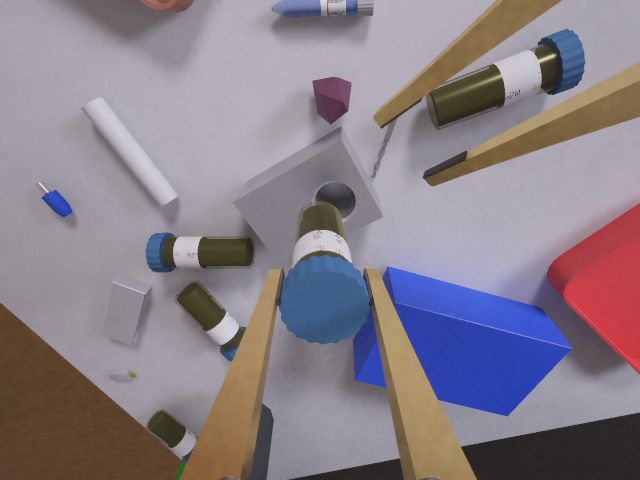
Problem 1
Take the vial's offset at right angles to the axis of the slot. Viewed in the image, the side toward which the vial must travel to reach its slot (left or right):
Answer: Right
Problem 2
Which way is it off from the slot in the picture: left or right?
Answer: Left
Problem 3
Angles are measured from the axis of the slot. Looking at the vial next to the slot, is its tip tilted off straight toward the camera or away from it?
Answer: Its tip is tilted off away from the camera.
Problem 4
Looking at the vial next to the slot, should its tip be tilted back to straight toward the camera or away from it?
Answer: Its tip should be tilted back toward the camera.
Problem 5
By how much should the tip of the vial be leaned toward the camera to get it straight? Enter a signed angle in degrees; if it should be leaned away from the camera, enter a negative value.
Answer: 4°
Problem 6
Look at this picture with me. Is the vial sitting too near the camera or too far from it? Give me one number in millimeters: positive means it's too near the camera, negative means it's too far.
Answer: +2.6 mm
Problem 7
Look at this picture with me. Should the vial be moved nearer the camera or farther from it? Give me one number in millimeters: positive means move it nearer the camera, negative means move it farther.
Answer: -2.6 mm
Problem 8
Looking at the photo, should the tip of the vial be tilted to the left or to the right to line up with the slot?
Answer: To the right.
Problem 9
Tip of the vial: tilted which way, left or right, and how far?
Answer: 4° to the left
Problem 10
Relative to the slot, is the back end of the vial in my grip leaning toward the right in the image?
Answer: Yes
